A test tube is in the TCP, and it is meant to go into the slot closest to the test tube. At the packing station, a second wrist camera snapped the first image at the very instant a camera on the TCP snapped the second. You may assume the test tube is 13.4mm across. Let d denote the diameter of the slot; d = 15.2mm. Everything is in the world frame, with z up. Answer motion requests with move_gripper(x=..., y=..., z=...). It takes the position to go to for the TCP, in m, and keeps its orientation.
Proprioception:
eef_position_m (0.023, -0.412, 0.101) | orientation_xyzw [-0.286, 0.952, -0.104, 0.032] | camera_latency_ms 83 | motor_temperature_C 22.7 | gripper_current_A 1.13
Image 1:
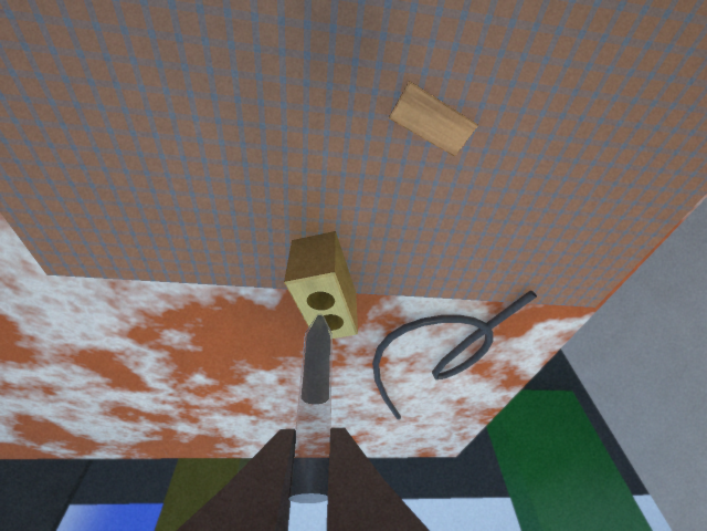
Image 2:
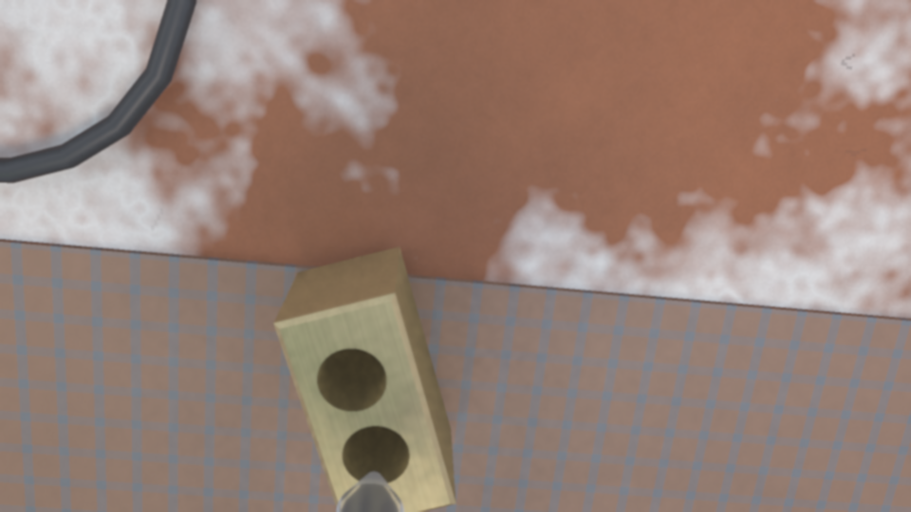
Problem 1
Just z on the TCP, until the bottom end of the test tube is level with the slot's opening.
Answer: move_gripper(x=0.023, y=-0.412, z=0.091)
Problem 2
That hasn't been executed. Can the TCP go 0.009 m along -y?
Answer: move_gripper(x=0.023, y=-0.421, z=0.101)
